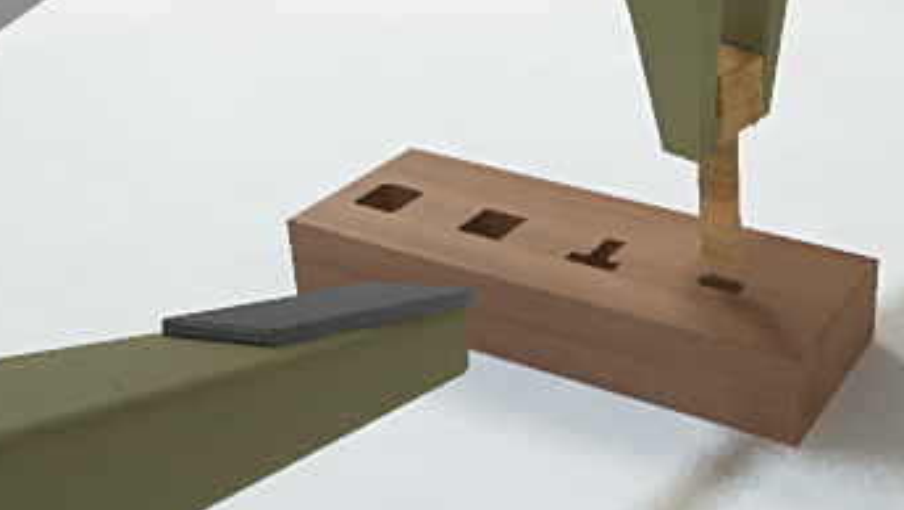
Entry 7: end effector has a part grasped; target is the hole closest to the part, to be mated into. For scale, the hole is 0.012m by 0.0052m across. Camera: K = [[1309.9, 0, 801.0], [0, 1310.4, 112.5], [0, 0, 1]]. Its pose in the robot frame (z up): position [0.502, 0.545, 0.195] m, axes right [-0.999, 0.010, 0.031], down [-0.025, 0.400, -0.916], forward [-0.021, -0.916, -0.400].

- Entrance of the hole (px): [721, 283]
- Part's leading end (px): [721, 260]
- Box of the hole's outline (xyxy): [699, 274, 743, 291]
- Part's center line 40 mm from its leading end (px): [716, 118]
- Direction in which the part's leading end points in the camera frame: [0.00, 0.89, 0.46]
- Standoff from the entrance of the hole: 6.4 mm
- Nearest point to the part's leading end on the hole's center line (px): [721, 261]
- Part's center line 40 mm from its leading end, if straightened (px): [722, 113]
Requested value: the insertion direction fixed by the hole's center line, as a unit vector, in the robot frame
[0.00, 0.00, -1.00]
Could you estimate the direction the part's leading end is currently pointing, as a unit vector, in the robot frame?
[-0.04, -0.07, -1.00]
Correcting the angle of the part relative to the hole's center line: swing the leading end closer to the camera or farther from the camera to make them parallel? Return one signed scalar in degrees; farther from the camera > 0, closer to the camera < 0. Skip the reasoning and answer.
-4.0
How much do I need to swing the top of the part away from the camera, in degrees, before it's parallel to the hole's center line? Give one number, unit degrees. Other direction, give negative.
4.0
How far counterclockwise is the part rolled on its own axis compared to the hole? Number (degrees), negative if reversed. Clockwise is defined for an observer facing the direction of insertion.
-9.6
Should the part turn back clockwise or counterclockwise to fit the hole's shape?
counterclockwise
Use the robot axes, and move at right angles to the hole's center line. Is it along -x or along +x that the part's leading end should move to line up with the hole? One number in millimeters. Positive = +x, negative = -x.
0.0
